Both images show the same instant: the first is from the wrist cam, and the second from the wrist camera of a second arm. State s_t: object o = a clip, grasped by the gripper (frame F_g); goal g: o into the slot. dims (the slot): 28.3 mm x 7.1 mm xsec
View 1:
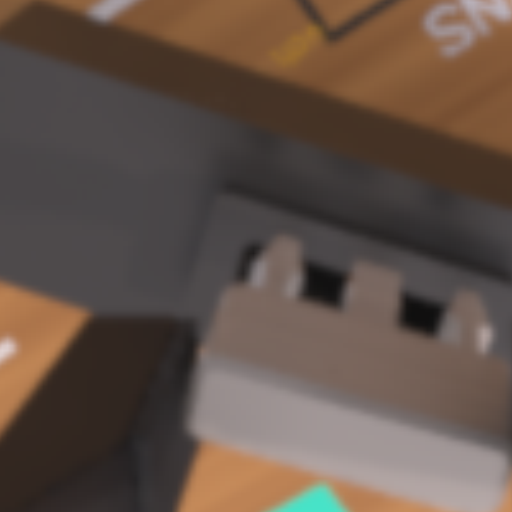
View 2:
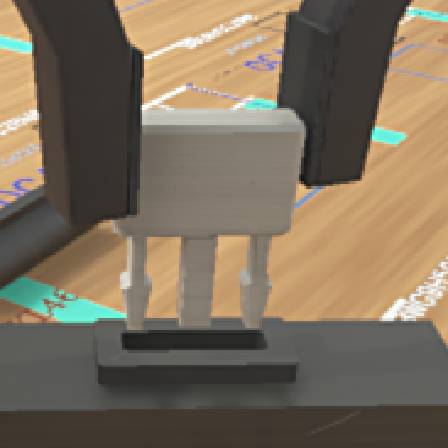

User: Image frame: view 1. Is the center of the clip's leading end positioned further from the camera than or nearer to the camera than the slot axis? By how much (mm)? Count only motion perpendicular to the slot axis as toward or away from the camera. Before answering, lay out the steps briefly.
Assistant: View 1: leading end at (371, 287), slot at (348, 301)
View 2: leading end at (192, 320), slot at (194, 340)
Let g be the gap along the axis, d the offset away from view 1's camera, and s the offset to the right in view 1
s ≈ 2.5 mm
In view 1 it looks -2.1 mm out along the axis: 0.39 g + 0.92 d - 0.02 s = -2.1
In view 2 it looks 3.6 mm out along the axis: 0.85 g + 0.5 d - 0.17 s = 3.6
Solving: g = 8.1 mm, d = -5.6 mm
Final answer: Nearer, 5.6 mm
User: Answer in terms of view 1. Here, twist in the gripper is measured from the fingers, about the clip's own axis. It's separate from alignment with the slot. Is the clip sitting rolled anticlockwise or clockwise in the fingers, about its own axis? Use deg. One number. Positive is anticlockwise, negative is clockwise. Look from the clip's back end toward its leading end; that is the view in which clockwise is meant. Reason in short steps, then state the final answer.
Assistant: Across its leading end, its midline runs from (270, 257) to (472, 317)
Square in the fingers, that would run from (266, 287) to (477, 288)
So it's rolled about 18° clockwise
Final answer: -18
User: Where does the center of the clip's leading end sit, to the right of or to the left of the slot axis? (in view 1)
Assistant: Right
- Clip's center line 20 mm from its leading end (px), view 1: (361, 359)
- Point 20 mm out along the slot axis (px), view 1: (335, 370)
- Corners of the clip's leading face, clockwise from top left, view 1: (277, 234), (480, 294), (464, 340), (263, 280)
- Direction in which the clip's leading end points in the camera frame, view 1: [0.00, -0.29, 0.96]
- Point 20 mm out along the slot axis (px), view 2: (201, 248)
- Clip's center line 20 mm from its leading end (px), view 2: (200, 222)
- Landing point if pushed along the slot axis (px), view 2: (189, 357)
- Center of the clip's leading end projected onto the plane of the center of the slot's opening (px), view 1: (375, 263)
